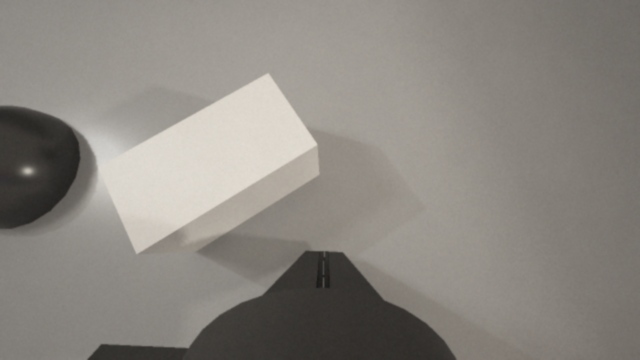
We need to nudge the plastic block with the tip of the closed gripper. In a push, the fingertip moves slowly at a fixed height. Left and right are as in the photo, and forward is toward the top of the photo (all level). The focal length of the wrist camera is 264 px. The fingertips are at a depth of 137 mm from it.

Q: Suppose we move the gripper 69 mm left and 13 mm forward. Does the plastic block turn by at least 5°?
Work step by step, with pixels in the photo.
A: The push goes from (324, 255) to (194, 230).
In the photo, it goes mostly left.
The center of mass is at (227, 171). Projected to the push's height, it's at (237, 179).
The push's line passes below the center of mass.
Pushing left, below the center of mass, turns it clockwise.
Answer: Yes

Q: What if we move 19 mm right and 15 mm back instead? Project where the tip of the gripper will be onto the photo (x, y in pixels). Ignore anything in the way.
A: (361, 287)

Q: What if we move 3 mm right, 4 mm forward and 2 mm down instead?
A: (329, 247)

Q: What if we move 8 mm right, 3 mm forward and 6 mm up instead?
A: (340, 250)

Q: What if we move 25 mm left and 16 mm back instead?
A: (275, 287)

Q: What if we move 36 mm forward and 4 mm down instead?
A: (323, 189)
